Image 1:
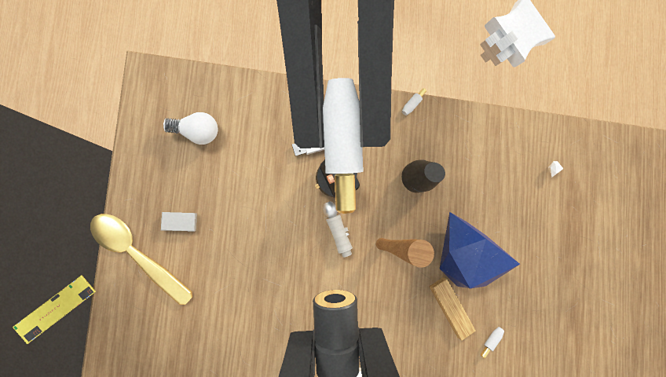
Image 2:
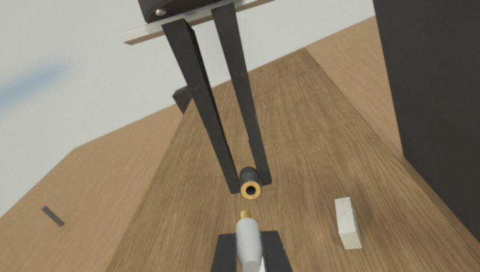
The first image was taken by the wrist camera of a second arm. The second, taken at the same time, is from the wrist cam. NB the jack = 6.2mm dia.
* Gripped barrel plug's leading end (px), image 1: [346, 212]
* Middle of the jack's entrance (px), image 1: [334, 298]
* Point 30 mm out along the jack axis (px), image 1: [330, 195]
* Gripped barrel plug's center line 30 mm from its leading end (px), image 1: [341, 100]
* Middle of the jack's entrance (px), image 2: [250, 190]
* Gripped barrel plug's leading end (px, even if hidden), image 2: [245, 213]
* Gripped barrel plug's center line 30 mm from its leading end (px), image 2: [250, 257]
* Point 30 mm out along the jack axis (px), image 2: [254, 218]
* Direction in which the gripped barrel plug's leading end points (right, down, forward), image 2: [-0.04, -0.29, 0.96]
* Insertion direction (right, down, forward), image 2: [-0.02, -0.25, 0.97]
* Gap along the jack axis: 25 mm
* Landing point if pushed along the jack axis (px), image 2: [243, 190]
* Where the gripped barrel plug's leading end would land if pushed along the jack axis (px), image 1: [349, 299]
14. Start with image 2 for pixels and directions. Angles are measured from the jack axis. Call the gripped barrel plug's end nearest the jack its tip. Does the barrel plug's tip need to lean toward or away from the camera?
It needs to lean away from the camera.
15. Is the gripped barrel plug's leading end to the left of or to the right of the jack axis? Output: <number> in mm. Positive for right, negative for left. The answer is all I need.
-4
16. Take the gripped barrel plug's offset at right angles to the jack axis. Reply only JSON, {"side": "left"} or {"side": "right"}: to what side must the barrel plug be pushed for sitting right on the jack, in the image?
{"side": "right"}
